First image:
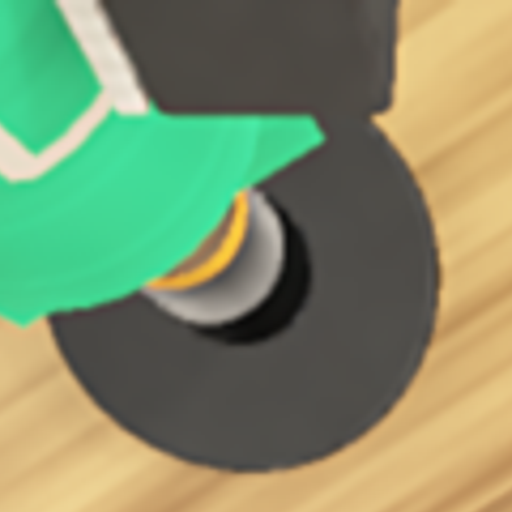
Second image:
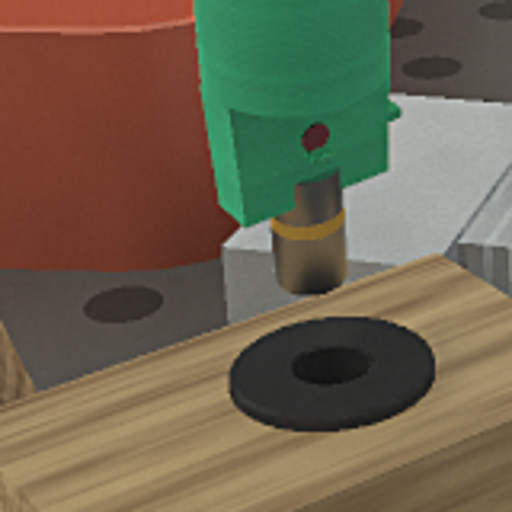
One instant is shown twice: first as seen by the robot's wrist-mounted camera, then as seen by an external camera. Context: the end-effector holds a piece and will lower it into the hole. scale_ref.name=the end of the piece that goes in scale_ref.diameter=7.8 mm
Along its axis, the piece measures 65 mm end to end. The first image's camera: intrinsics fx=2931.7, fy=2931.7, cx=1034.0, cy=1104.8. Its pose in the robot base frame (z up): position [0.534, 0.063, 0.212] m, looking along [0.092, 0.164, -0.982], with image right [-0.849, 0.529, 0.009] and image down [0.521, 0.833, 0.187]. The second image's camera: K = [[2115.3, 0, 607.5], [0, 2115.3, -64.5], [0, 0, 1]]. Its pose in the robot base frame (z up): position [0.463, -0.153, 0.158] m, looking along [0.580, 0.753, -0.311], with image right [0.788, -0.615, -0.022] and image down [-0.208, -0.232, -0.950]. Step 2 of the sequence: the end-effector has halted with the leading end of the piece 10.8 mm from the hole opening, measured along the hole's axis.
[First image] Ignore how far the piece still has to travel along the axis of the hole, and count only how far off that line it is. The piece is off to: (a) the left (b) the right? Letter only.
b

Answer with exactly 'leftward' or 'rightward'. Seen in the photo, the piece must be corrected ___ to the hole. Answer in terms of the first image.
leftward

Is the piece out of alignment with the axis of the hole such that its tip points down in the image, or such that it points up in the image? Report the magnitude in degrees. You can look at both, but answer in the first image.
9° down
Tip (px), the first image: [208, 248]
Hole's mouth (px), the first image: [234, 267]
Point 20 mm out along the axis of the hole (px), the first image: [128, 229]
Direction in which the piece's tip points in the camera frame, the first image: [0.00, -0.02, 1.00]
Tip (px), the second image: [311, 275]
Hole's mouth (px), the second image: [332, 363]
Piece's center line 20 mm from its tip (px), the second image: [299, 116]
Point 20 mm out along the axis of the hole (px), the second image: [320, 195]
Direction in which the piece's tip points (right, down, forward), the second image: [0.00, 0.89, 0.46]
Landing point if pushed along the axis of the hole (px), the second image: [318, 364]
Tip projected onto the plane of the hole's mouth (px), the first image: [260, 267]
